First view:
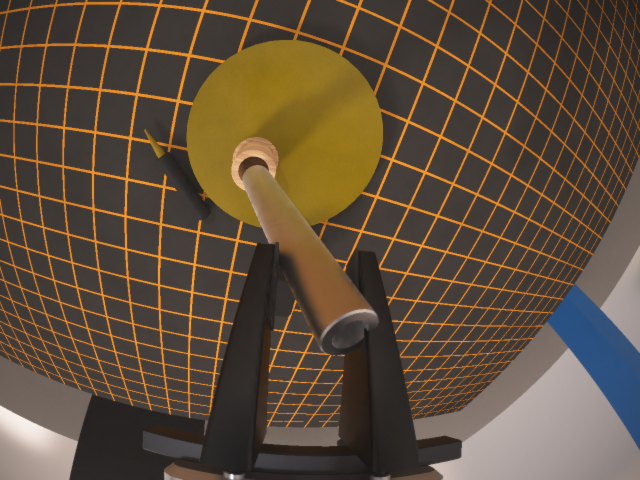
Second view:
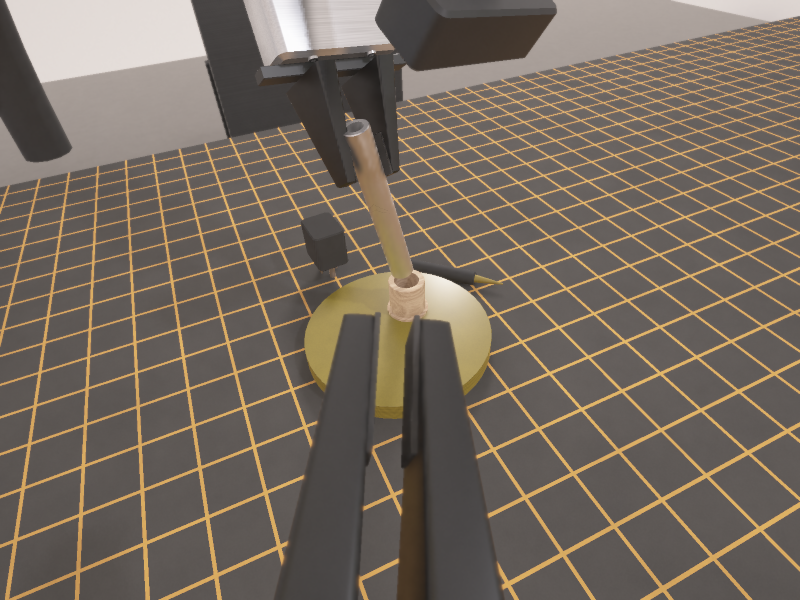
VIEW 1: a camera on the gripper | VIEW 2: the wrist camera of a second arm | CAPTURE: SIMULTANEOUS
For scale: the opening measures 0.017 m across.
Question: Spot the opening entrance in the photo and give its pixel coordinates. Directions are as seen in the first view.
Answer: (253, 171)
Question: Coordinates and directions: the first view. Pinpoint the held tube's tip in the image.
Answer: (256, 179)
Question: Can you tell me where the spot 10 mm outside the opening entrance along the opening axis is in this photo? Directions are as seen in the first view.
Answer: (252, 177)
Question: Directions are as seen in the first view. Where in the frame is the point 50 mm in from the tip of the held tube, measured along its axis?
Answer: (281, 222)
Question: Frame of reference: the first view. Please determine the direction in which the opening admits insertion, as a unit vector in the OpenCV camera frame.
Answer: [-0.16, -0.50, 0.85]
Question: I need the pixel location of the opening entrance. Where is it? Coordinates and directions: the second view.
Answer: (406, 280)
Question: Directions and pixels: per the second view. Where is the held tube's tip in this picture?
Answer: (402, 270)
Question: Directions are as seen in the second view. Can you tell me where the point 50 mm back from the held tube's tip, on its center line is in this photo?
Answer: (383, 212)
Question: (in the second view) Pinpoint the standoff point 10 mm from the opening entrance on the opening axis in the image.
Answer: (405, 268)
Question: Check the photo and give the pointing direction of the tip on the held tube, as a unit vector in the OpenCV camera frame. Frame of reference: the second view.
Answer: [0.22, 0.63, 0.75]
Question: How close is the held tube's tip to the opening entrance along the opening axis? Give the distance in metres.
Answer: 0.0087 m
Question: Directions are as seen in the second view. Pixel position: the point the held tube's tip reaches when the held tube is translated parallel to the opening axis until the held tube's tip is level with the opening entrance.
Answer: (402, 280)
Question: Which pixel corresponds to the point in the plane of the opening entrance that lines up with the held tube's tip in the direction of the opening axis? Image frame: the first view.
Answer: (257, 173)
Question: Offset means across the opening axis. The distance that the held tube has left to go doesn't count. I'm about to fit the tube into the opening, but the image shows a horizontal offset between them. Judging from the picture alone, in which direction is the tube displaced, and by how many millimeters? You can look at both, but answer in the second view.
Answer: Left, 2.5 mm.
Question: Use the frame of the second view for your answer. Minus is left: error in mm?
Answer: -2.5 mm
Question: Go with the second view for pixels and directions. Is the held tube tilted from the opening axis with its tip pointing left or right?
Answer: right
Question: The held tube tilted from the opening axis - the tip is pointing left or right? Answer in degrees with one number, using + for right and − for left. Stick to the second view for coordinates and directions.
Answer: 10
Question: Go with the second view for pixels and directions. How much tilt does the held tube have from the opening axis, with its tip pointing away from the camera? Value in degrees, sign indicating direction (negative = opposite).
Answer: 8
